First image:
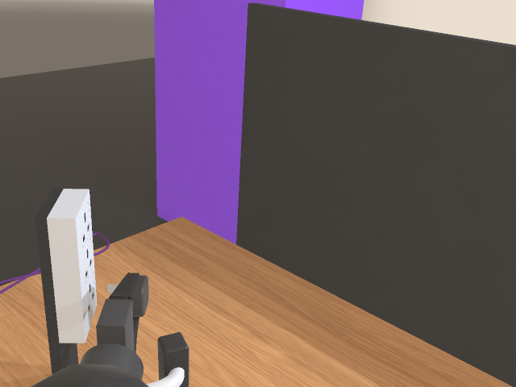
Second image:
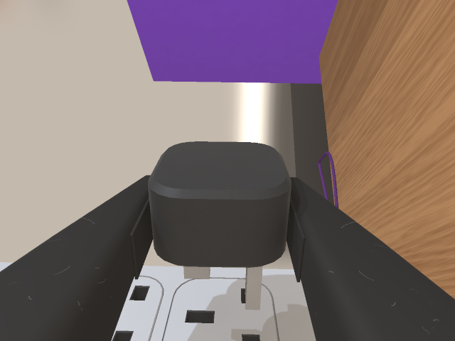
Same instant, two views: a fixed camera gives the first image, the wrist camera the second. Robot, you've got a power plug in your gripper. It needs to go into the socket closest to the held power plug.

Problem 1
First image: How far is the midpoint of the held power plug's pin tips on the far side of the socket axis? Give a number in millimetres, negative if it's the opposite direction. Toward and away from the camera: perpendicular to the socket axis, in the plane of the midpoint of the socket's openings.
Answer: -1.0

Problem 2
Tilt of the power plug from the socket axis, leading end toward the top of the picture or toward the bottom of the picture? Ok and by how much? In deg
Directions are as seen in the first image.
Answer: 2.1° up

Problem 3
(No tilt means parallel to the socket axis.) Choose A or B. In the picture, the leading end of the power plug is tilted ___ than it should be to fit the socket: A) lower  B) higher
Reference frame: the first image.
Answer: B

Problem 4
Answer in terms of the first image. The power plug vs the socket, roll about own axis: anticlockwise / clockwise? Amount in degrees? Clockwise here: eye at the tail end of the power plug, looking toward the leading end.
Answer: 0.7° anticlockwise

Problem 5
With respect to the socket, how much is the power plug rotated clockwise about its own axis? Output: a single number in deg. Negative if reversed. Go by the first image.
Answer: -0.7

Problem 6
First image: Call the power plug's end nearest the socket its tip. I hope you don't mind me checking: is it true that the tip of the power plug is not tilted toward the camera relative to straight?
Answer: Yes
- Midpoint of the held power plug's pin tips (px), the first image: (107, 294)
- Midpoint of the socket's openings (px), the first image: (90, 294)
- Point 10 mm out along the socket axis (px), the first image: (100, 294)
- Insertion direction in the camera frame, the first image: [-1.00, -0.02, -0.09]
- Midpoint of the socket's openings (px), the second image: (222, 317)
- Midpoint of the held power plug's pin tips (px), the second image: (220, 276)
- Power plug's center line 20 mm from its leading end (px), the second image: (220, 223)
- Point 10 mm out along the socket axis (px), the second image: (222, 293)
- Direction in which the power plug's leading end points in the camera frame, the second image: [-0.01, 0.91, 0.41]
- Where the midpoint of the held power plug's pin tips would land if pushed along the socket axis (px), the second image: (220, 319)
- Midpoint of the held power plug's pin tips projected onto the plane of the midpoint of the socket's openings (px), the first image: (90, 294)
